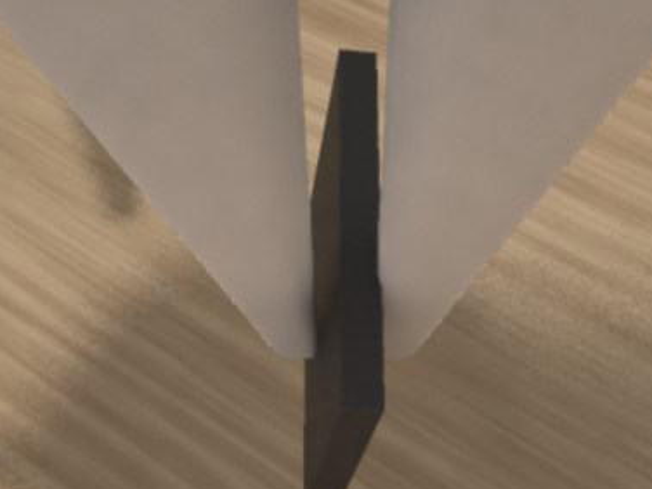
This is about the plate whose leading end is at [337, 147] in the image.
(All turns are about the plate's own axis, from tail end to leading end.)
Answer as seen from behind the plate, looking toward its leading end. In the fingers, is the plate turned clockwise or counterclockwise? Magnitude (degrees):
8° clockwise

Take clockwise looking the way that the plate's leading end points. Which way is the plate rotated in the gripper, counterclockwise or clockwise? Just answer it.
Clockwise

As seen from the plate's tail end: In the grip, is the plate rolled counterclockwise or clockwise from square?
Clockwise

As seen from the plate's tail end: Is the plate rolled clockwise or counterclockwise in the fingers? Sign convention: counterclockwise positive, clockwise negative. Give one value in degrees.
-8
